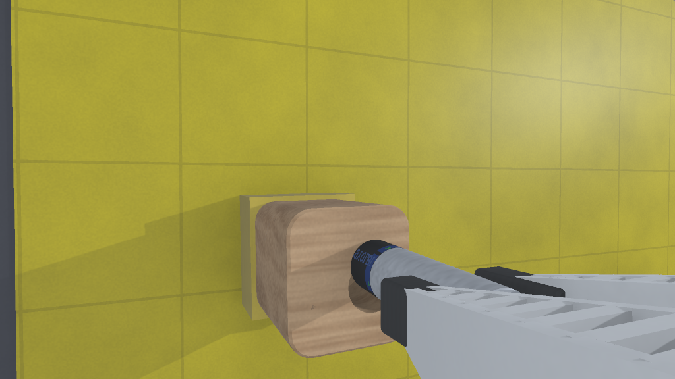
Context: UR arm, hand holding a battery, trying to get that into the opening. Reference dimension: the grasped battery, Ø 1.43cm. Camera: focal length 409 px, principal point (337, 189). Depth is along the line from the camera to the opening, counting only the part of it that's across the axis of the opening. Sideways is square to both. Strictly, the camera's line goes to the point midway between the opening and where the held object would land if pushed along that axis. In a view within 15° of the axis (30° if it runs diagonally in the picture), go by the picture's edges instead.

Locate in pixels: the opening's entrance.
(372, 285)

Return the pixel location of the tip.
(373, 264)

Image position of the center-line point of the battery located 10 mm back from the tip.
(390, 273)

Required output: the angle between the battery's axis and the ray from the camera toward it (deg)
29

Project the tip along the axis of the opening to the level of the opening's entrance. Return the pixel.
(372, 264)

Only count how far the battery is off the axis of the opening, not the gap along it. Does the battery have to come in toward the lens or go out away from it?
out

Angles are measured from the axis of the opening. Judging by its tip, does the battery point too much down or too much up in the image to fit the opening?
up

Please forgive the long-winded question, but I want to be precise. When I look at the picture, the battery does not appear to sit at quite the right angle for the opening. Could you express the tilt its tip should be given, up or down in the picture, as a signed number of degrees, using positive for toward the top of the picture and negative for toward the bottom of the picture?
-3°
